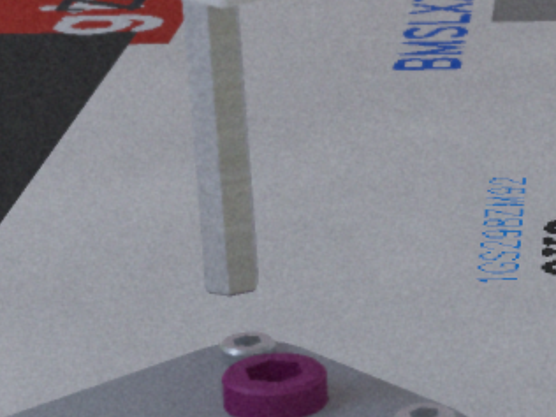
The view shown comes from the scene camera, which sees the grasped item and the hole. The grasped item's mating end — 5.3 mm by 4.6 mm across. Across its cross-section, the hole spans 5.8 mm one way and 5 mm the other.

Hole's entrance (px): [274, 370]
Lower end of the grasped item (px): [232, 288]
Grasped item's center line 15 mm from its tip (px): [220, 129]
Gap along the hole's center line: 8.7 mm
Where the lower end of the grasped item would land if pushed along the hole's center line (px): [238, 376]
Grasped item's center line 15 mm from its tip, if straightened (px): [222, 131]
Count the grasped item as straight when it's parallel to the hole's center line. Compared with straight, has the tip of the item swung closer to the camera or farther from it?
closer
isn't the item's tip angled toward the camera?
yes
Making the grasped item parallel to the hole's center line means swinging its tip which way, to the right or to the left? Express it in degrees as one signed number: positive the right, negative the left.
-1
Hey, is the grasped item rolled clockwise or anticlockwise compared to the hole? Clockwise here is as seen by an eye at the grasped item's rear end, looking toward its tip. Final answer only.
Clockwise
